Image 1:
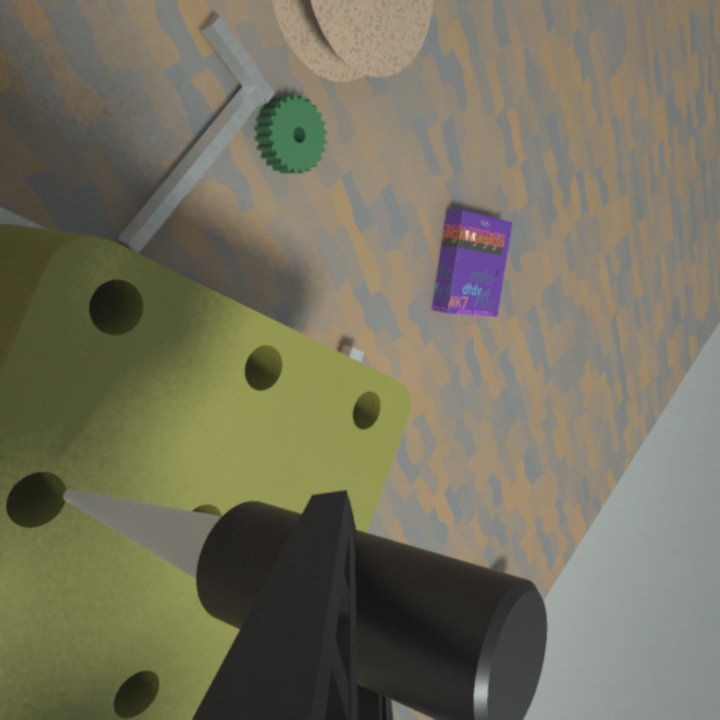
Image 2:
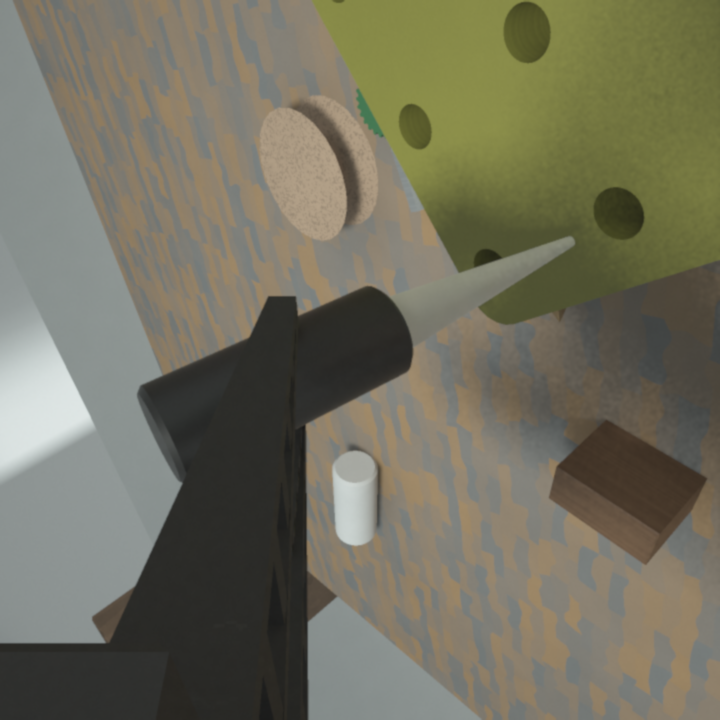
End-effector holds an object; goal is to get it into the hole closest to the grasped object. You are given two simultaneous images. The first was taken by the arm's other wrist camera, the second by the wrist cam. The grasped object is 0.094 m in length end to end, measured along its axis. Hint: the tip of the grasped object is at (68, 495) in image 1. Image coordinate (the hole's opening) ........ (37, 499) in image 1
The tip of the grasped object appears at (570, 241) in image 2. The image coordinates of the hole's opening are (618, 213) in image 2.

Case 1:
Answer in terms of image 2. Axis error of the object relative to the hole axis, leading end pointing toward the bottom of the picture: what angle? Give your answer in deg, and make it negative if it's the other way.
7
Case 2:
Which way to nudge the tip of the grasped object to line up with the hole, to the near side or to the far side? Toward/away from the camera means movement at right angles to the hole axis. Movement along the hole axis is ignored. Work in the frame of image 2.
near side
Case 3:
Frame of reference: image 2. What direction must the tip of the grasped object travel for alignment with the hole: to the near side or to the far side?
near side
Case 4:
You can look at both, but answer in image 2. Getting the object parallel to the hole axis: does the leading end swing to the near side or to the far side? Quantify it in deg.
7° to the far side
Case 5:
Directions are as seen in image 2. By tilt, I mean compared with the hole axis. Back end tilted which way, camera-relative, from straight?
Away from the camera.
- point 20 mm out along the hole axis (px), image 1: (76, 535)
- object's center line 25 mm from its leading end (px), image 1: (146, 524)
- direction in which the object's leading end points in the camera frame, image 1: [-0.80, -0.08, 0.60]
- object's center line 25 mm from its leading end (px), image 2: (482, 283)
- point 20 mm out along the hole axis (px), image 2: (564, 249)
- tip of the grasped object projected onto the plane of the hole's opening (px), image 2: (600, 221)
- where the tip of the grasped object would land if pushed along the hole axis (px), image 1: (46, 477)
